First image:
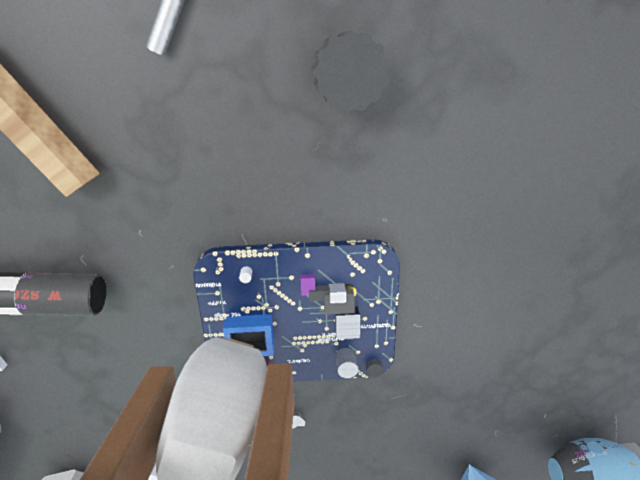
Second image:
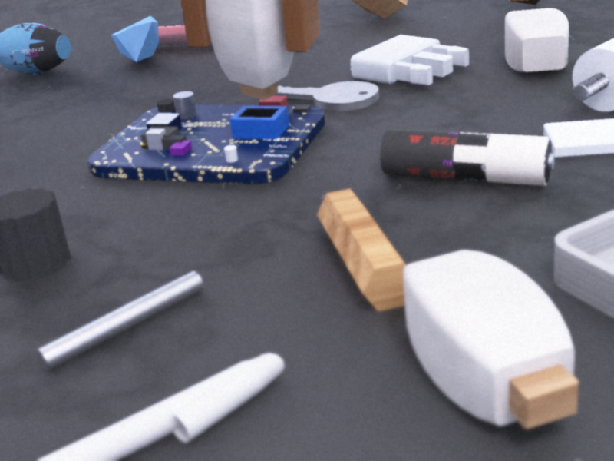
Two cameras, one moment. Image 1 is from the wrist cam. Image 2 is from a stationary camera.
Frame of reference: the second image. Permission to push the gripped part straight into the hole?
Not yet. Tilt the gripped part's tail end 6° further from the camera, pivoting on its leading end. Roll it 21° anticlockwise, as seen from its tail end. Shift the gripped part 1.3 mm to the left and 5.0 mm further from the camera. Then guide it straight in.
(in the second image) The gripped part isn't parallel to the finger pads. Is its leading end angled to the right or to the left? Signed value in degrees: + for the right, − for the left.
0
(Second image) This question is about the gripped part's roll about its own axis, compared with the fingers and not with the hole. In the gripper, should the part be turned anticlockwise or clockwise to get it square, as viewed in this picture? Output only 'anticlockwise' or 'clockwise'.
anticlockwise
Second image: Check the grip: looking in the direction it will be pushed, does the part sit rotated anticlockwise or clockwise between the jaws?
It sits rotated clockwise between the jaws.
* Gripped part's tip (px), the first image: (235,349)
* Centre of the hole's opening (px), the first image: (248,342)
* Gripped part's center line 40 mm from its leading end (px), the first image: (204,443)
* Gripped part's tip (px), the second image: (259,93)
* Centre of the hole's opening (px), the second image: (258,112)
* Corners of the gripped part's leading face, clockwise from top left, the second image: (242,94), (255,86), (277,92), (264,100)
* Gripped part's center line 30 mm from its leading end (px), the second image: (250,8)
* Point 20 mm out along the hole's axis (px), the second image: (251,57)
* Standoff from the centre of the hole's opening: 8.5 mm
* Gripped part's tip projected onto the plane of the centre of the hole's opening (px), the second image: (262,116)
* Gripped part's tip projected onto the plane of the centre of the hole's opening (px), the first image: (238,333)
